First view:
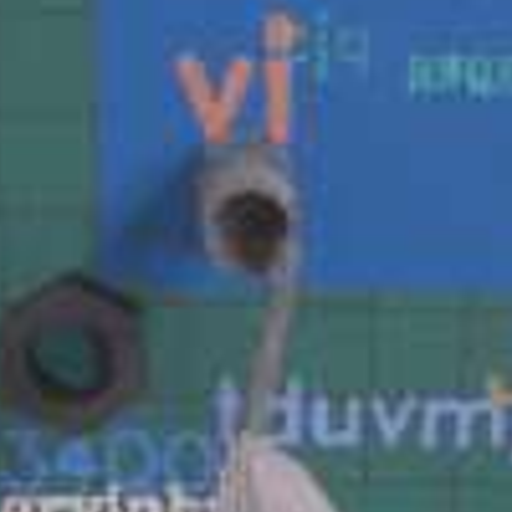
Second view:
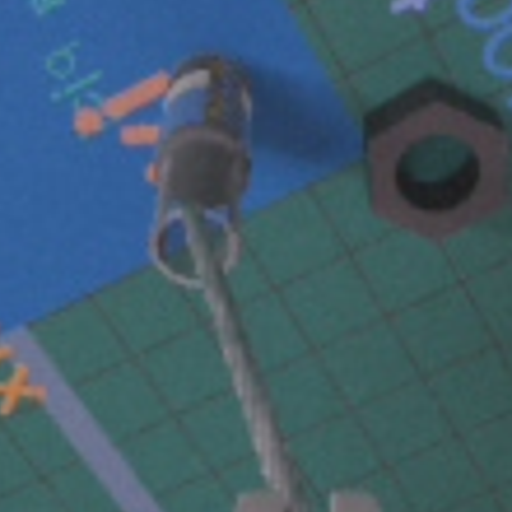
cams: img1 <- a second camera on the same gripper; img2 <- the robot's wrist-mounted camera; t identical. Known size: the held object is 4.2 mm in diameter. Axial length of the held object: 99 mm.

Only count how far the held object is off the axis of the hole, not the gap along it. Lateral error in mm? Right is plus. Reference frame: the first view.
6.6 mm

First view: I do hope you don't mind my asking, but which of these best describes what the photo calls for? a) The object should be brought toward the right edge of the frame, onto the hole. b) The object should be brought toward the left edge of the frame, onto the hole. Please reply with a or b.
b

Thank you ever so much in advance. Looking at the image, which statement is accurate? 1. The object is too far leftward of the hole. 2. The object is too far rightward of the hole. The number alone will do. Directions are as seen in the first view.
2

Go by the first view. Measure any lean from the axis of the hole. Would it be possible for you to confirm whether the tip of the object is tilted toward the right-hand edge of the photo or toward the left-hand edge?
It is tilted toward the right-hand edge.

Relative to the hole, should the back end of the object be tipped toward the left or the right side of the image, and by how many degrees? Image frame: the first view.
Toward the right side, 6 degrees

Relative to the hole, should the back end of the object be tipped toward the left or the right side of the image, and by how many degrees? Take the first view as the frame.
Toward the right side, 6 degrees

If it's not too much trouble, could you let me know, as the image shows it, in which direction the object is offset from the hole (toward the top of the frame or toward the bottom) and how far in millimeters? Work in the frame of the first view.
Toward the bottom of the frame, 3.3 mm

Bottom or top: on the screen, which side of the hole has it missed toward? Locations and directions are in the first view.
bottom

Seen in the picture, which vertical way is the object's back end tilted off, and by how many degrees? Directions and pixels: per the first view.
Down, 10°
